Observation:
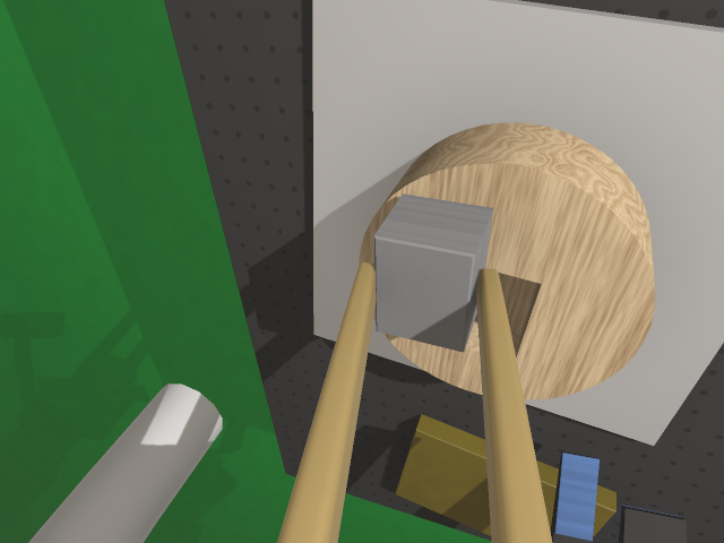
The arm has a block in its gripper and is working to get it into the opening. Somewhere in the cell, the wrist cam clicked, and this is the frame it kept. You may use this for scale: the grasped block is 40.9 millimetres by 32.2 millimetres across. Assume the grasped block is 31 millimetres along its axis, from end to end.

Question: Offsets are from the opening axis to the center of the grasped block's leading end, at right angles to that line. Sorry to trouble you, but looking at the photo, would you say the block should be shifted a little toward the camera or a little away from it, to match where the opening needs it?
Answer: away
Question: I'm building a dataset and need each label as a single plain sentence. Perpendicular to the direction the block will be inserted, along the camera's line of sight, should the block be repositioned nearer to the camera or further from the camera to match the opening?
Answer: It should be repositioned further from the camera.
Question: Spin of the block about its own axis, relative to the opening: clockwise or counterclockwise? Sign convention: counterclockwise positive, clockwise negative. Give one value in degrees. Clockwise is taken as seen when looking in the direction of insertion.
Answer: 5.1
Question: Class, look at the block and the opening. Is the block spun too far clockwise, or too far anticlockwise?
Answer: anticlockwise
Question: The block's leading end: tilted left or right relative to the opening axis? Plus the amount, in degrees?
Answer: 0.0°
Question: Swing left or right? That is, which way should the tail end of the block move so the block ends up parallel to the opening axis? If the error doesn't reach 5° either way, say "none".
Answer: none
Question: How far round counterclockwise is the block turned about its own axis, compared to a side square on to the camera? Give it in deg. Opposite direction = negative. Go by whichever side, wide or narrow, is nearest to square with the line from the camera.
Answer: 17.5
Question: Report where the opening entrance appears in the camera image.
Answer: (483, 313)
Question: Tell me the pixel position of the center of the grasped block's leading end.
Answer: (443, 248)
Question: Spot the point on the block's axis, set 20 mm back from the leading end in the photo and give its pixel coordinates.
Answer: (429, 279)
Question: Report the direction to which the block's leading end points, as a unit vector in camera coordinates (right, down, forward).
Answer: [0.37, -0.56, 0.74]
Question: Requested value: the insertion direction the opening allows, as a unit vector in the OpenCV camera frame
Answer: [0.37, -0.56, 0.74]
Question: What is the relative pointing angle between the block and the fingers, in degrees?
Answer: 14.3°
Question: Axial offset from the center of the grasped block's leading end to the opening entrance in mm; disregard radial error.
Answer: 2.0 mm
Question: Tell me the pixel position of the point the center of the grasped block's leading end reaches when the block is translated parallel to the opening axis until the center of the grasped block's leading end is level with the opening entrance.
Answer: (445, 245)
